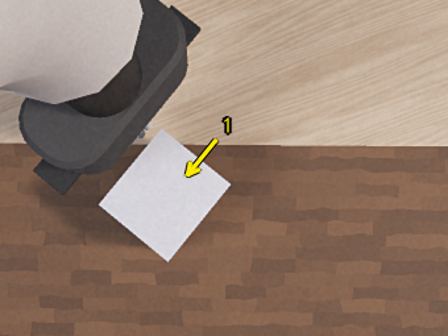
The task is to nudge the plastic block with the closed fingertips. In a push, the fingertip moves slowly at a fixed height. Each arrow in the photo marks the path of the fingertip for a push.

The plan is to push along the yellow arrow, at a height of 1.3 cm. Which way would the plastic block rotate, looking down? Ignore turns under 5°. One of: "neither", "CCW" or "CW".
neither
